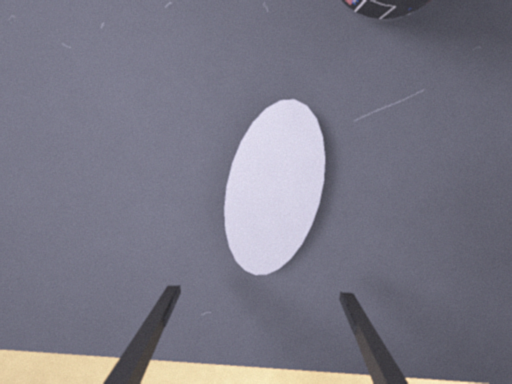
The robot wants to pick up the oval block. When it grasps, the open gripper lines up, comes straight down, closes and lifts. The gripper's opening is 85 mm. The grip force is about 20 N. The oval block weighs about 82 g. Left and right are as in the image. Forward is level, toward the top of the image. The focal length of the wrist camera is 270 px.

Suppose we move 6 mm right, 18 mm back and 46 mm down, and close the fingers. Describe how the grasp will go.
The fingers miss it, and close on air.
